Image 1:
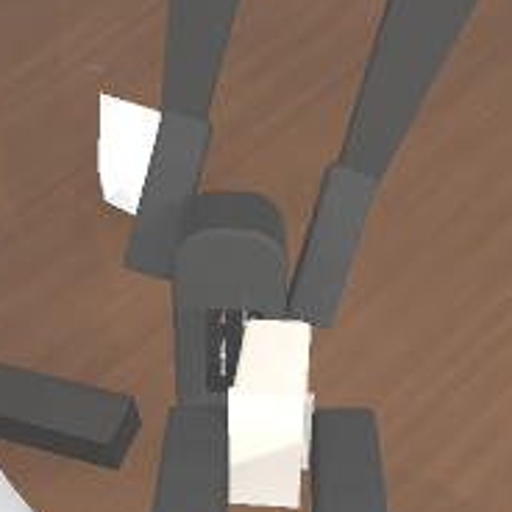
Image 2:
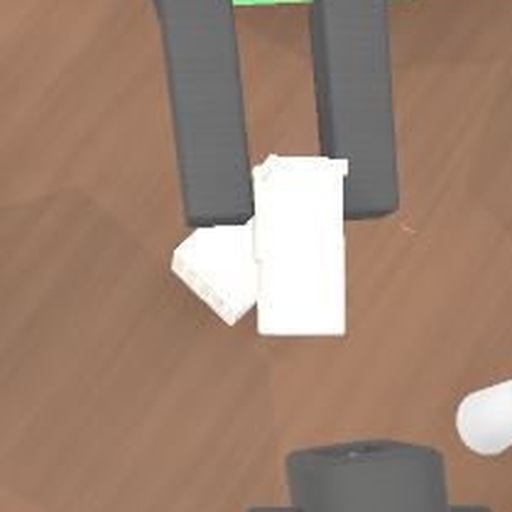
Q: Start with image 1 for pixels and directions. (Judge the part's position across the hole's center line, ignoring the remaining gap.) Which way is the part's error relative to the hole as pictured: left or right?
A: Right
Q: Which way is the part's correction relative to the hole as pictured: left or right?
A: Left
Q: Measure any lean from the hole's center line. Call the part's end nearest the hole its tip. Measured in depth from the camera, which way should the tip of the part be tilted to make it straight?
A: Toward the camera
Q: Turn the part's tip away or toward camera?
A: toward
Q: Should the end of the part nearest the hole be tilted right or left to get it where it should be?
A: left
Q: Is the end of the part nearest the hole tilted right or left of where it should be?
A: right
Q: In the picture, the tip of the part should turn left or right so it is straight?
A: left
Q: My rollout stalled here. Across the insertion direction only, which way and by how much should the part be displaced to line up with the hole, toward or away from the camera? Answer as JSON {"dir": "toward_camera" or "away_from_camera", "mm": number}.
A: {"dir": "away_from_camera", "mm": 11.4}
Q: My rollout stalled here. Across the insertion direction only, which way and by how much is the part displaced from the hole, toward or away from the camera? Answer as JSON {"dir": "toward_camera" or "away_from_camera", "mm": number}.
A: {"dir": "toward_camera", "mm": 11.4}
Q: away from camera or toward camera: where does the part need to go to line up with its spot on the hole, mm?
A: away from camera, 11.4 mm
